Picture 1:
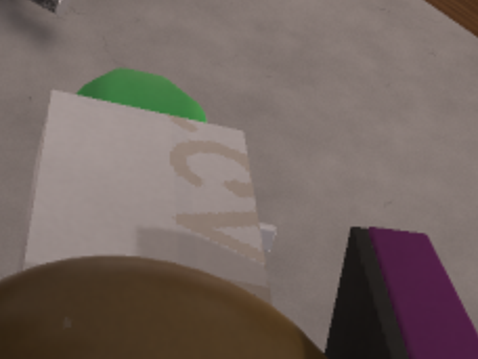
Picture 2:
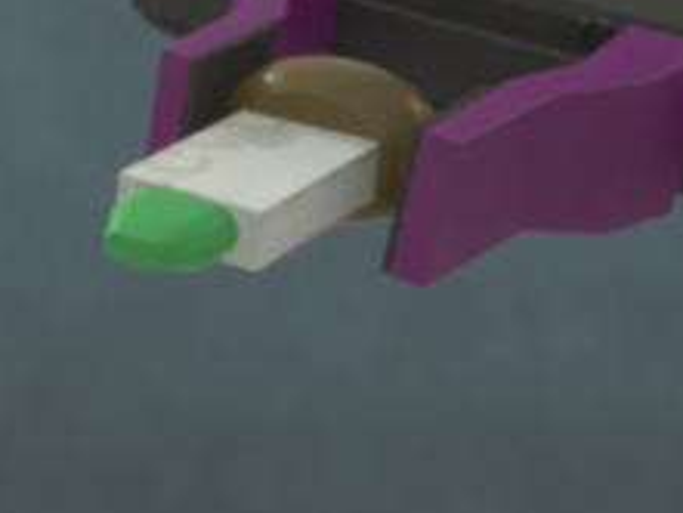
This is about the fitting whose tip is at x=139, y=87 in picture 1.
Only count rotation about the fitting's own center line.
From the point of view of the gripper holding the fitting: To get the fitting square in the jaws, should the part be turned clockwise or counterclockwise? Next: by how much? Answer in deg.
5 deg counterclockwise

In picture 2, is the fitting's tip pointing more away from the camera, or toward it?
Toward

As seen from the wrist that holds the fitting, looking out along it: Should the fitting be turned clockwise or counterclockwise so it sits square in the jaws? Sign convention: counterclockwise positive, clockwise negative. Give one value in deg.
5

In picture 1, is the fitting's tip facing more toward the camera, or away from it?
Away
